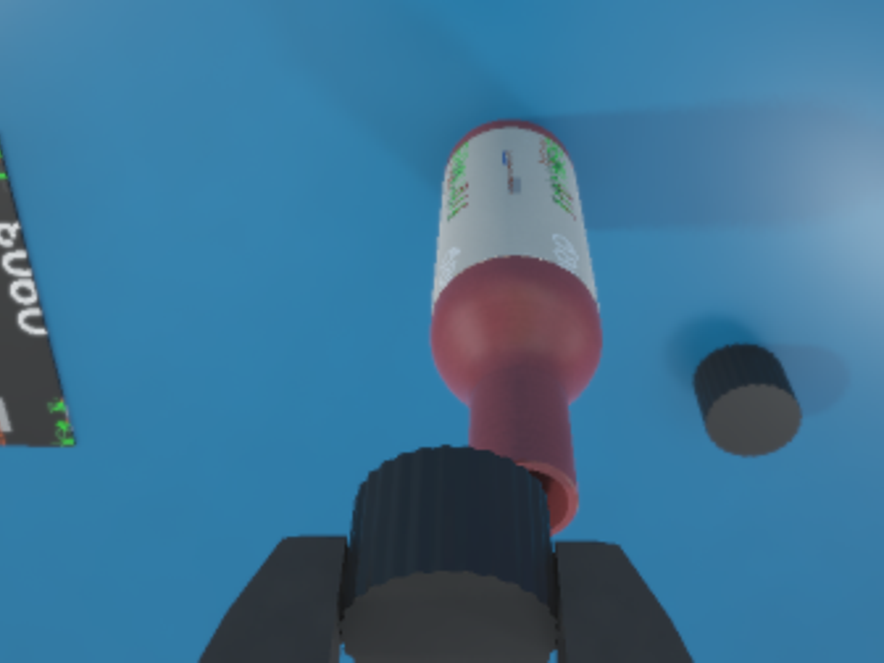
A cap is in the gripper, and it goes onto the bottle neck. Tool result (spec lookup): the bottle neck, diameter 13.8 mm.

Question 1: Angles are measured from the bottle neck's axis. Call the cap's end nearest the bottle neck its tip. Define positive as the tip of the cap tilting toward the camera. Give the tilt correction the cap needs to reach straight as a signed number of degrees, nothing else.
-6
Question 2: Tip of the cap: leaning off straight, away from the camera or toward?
Toward
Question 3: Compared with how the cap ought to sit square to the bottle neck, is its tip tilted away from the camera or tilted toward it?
Toward it
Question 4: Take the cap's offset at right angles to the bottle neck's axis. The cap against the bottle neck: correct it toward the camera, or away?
away
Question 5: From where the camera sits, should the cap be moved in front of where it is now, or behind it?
behind
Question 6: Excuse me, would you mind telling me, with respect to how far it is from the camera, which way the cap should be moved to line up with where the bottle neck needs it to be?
Farther from the camera
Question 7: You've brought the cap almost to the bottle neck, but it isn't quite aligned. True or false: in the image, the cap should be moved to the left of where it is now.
False
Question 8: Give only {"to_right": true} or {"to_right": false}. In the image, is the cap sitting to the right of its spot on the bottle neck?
{"to_right": false}
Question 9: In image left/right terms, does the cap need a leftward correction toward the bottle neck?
No
